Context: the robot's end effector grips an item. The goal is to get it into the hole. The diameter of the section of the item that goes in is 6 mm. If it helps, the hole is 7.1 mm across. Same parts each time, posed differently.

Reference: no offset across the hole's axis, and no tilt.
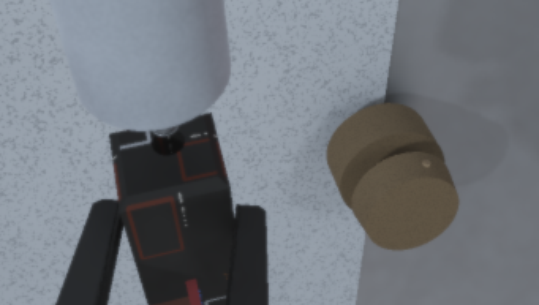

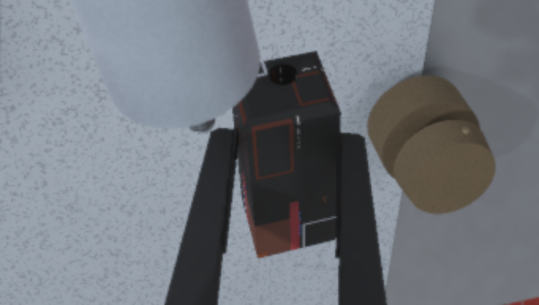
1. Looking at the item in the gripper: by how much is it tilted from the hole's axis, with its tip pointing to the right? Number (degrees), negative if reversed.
+6
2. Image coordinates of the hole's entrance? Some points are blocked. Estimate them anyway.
[283, 74]
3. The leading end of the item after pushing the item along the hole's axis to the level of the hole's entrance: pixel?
[207, 161]
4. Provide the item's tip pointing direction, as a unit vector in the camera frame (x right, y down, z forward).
[0.11, 0.68, 0.73]

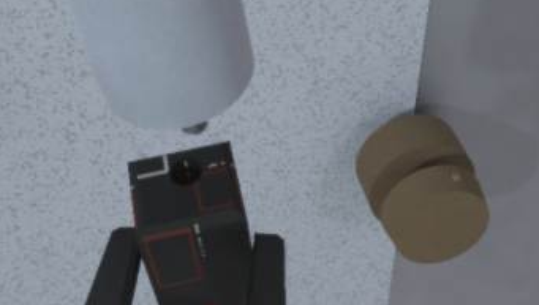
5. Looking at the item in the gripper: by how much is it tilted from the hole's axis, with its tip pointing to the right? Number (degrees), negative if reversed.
+3
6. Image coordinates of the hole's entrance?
[185, 171]
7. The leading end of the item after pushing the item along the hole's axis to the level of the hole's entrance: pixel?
[200, 153]
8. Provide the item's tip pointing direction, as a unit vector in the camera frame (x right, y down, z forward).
[0.09, 0.68, 0.73]
